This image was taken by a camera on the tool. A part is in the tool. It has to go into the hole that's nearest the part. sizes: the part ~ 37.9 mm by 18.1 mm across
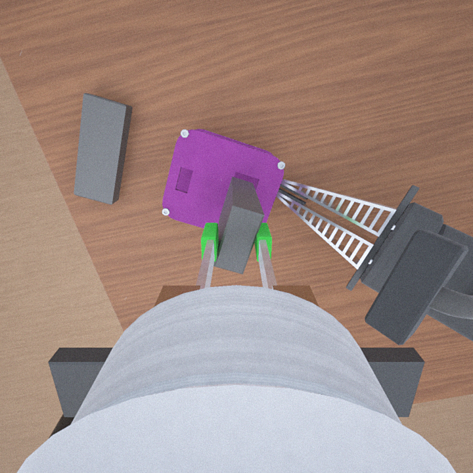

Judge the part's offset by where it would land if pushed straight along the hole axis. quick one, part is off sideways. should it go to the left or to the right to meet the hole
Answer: to the right
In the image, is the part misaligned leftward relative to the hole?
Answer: Yes
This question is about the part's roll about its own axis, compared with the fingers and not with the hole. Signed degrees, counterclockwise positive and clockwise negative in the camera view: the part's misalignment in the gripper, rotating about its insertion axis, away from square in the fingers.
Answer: -18°
